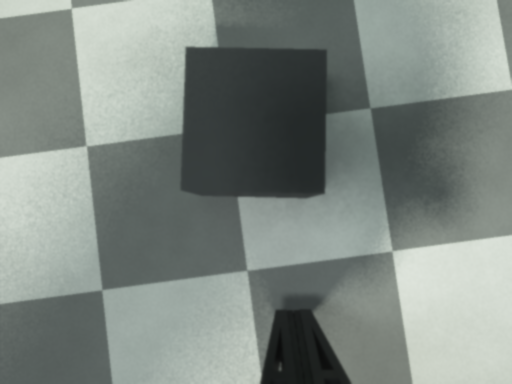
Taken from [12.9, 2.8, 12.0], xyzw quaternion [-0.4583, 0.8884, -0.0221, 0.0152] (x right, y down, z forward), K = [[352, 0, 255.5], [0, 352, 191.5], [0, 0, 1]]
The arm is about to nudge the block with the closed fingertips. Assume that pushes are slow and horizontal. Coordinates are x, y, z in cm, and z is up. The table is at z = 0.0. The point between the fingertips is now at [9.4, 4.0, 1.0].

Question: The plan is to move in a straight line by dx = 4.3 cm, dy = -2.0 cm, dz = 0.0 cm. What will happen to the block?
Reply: It slides along with almost no turn.

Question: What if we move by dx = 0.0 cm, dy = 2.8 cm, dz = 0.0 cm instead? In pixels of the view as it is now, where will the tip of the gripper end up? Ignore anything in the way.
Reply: [217, 381]
